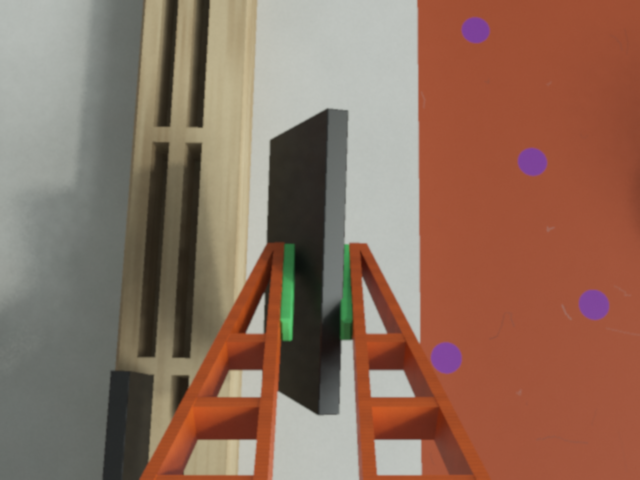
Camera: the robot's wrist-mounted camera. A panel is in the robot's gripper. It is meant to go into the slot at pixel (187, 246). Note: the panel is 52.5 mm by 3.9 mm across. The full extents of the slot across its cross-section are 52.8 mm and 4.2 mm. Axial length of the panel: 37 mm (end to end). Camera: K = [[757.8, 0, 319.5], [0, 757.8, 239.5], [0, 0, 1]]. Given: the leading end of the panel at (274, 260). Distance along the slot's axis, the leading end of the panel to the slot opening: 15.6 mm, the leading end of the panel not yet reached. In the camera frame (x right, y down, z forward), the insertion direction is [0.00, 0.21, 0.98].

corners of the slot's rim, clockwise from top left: (185, 142), (202, 142), (190, 358), (172, 357)
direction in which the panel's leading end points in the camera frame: [-0.33, 0.02, 0.94]
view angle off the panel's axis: 16 degrees
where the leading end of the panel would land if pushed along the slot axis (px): (277, 272)
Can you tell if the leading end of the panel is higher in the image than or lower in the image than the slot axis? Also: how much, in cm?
lower, 0.62 cm
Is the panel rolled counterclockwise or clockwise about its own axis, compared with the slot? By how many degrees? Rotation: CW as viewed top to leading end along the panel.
counterclockwise, 1 degree
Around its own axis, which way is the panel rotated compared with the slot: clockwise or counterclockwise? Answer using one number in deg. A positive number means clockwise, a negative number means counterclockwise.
-1
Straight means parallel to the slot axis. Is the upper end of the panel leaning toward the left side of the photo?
No
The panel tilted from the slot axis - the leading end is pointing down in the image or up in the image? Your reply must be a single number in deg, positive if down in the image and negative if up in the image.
-10
